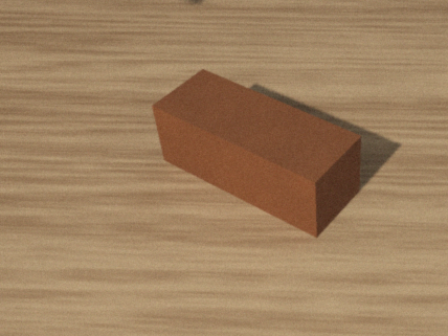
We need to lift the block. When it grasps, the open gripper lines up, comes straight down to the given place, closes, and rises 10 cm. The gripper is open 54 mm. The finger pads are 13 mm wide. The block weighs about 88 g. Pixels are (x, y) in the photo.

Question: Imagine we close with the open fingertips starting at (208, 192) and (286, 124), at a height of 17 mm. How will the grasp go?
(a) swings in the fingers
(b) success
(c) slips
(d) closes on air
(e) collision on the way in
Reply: b
